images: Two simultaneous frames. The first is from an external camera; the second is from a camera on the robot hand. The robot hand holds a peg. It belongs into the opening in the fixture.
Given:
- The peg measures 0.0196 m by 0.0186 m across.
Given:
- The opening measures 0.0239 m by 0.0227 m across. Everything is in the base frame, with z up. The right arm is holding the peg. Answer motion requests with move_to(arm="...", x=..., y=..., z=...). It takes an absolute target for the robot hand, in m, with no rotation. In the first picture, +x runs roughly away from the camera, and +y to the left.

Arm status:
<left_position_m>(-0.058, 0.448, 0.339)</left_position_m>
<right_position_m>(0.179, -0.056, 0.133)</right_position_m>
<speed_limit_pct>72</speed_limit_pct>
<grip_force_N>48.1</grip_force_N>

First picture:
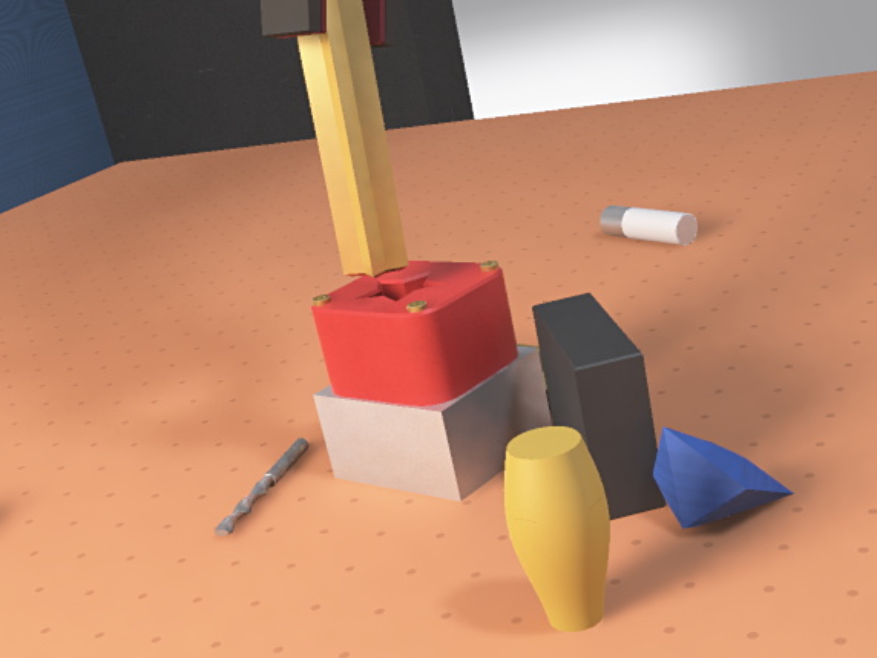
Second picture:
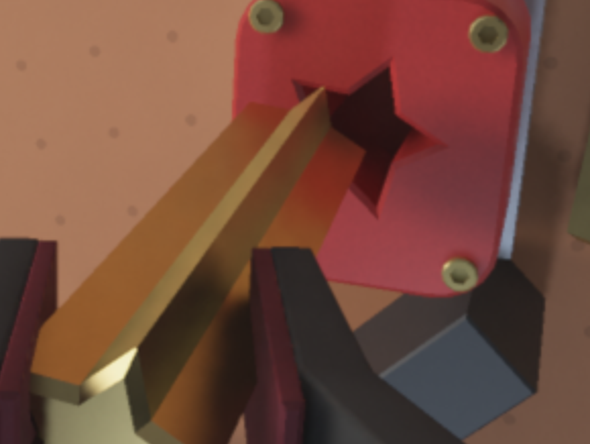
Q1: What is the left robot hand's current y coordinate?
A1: 0.448
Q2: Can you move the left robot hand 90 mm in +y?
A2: move_to(arm="left", x=-0.058, y=0.538, z=0.339)
